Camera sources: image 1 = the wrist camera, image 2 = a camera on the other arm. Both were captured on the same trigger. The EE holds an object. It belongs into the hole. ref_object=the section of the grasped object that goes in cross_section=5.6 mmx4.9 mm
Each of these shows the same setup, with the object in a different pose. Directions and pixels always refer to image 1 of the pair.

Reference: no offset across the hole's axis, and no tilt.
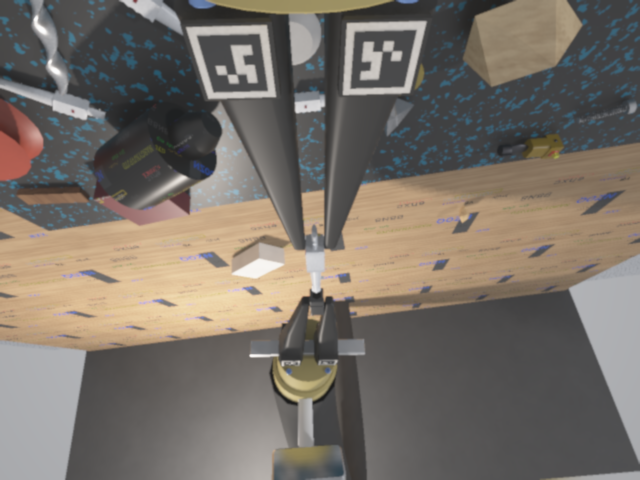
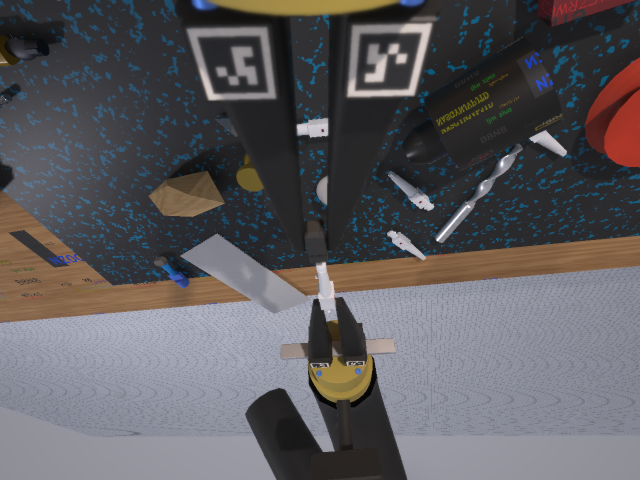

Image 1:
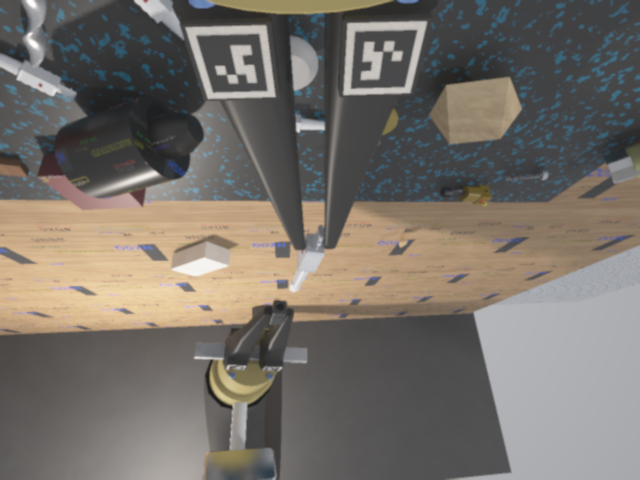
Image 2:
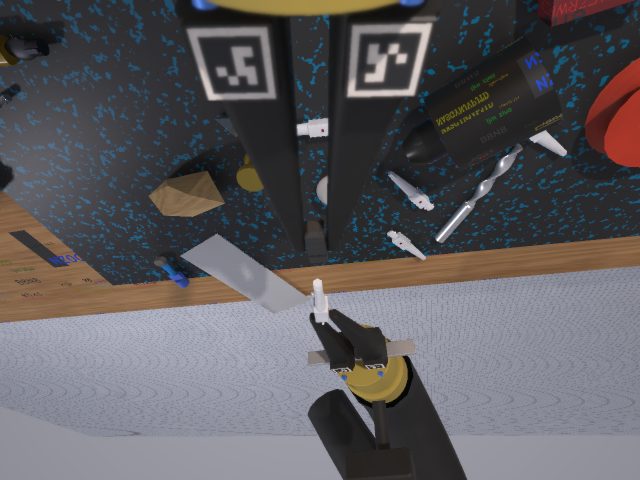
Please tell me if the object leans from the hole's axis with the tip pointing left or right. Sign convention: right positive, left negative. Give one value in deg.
-2

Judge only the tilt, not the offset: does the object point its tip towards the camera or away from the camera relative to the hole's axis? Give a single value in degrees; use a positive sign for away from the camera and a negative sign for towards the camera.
-1

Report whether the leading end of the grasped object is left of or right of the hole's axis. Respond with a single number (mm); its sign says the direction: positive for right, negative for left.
3.7

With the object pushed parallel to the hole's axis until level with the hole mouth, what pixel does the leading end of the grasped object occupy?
(285, 307)

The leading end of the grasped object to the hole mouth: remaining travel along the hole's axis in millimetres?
29.7 mm

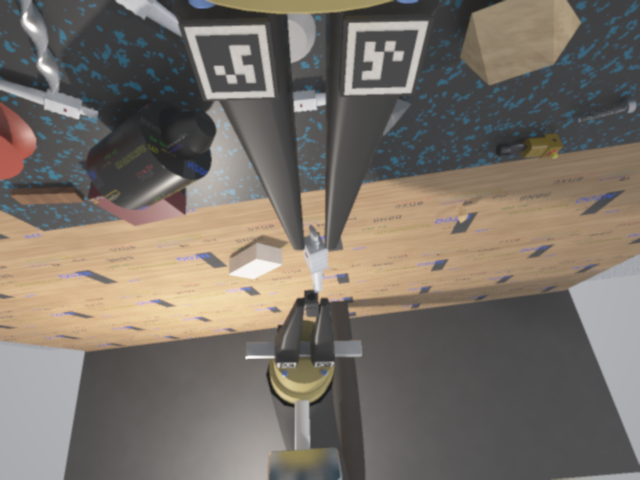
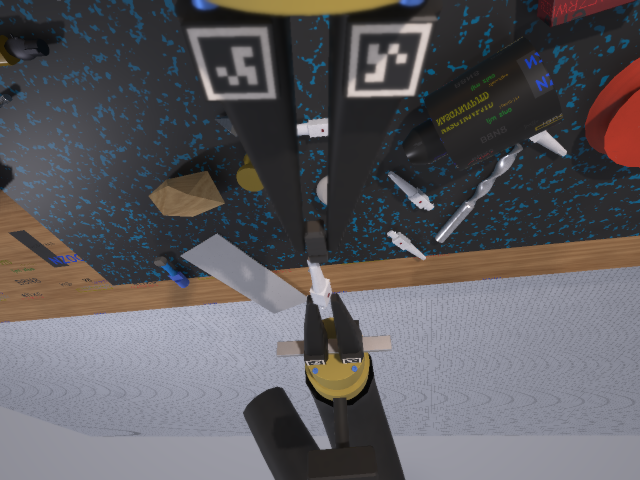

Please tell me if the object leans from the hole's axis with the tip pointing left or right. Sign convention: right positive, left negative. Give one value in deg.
1

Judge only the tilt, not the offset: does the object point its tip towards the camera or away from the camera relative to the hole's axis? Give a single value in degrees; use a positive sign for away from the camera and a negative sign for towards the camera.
0

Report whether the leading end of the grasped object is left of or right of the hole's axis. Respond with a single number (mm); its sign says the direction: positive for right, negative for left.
4.1

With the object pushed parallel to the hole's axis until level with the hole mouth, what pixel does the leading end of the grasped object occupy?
(318, 293)

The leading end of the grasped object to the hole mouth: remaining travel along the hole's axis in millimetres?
6.4 mm

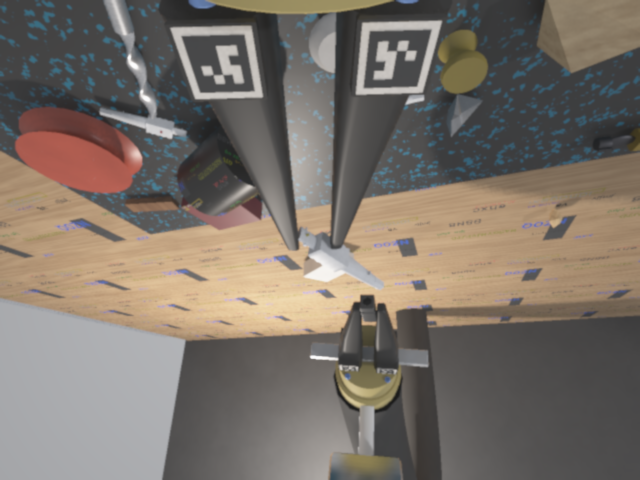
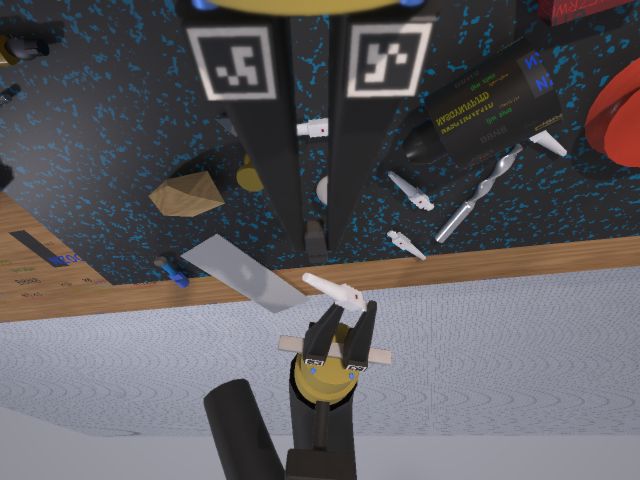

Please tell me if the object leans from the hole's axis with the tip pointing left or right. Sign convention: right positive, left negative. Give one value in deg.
32

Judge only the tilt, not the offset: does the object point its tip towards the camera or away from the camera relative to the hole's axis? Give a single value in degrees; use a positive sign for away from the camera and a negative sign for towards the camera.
-8

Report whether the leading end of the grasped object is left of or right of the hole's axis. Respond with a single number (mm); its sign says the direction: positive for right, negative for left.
9.3

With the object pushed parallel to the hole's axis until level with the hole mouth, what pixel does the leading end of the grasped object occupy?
(382, 302)

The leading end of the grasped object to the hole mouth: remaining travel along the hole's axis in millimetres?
21.7 mm

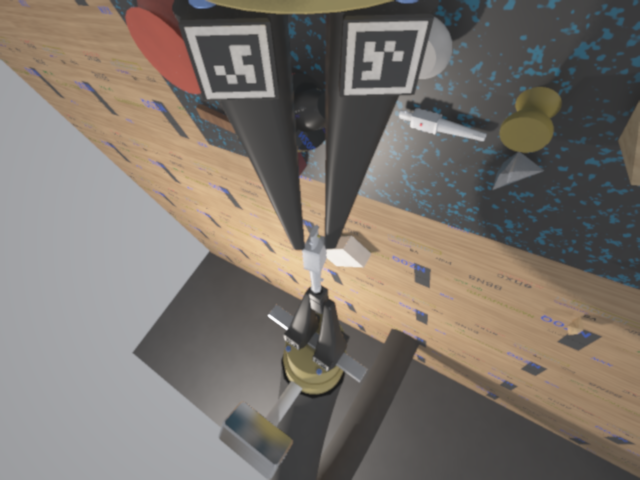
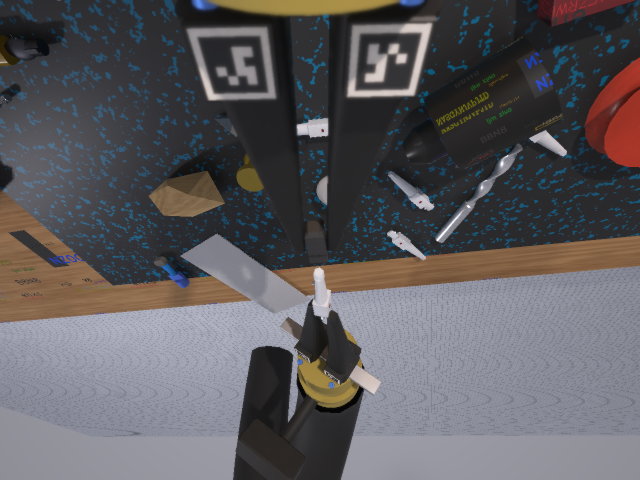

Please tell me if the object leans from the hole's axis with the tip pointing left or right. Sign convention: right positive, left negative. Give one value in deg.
-2

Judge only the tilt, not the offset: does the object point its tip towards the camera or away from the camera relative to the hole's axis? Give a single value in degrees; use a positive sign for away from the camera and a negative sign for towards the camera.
2

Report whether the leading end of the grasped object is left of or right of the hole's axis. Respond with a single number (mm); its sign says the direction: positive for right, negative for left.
-1.3

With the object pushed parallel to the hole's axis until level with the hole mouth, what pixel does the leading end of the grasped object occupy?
(317, 296)

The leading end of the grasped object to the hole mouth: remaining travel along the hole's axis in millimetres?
10.8 mm

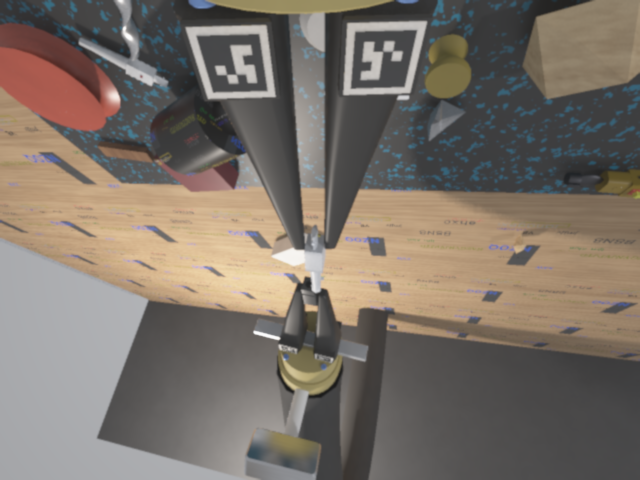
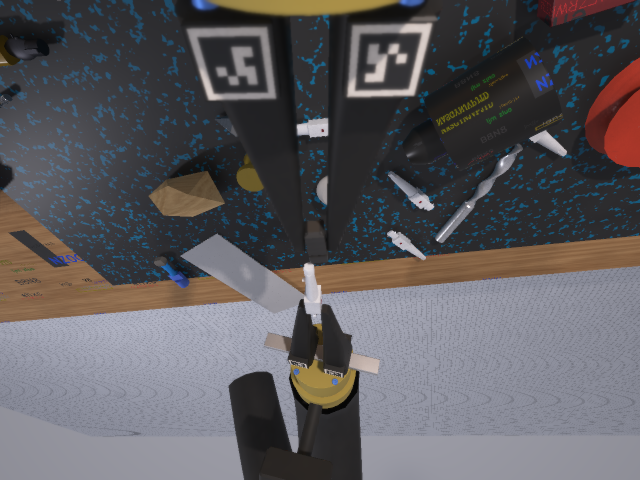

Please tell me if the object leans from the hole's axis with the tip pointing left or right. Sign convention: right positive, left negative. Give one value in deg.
-3

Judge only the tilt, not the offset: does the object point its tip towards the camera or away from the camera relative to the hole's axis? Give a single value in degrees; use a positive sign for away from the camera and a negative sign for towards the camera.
1

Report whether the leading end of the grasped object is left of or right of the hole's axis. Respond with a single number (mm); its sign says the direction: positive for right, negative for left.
3.5

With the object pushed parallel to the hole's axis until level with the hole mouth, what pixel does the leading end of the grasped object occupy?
(316, 291)

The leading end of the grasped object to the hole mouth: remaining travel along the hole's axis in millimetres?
3.5 mm
